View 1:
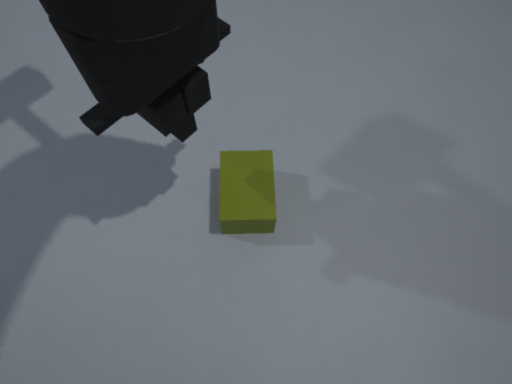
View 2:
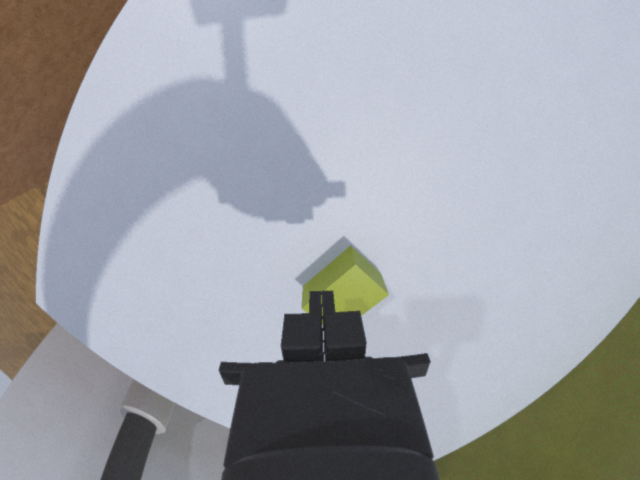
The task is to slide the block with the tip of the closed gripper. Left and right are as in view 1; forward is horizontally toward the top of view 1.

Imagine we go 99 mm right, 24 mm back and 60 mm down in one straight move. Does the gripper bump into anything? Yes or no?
No
